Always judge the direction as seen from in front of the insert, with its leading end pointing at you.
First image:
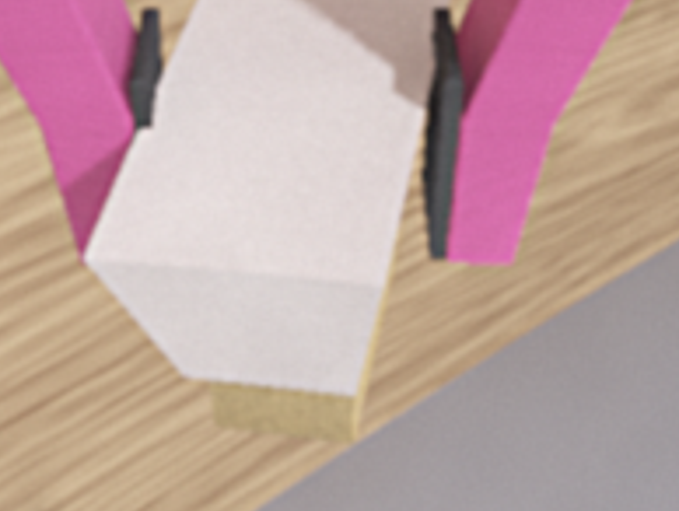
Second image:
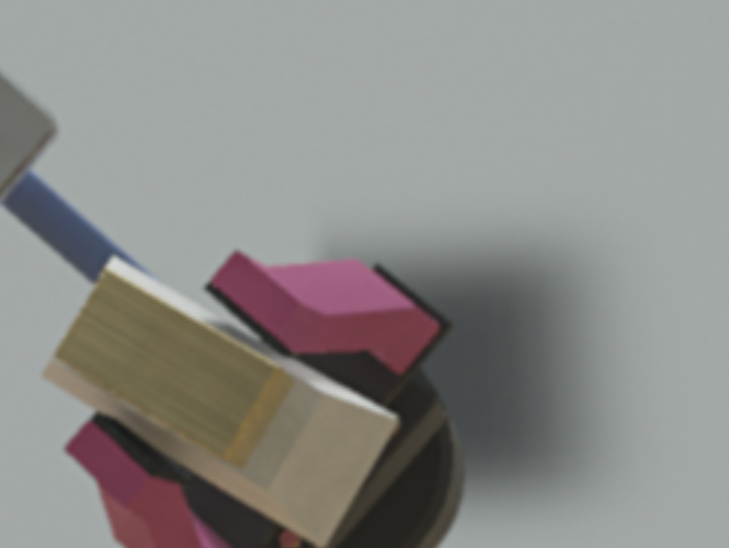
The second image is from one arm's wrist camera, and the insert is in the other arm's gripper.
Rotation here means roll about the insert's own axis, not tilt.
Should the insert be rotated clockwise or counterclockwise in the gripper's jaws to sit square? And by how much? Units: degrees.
Clockwise, 11°

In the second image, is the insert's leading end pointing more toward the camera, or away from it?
Toward
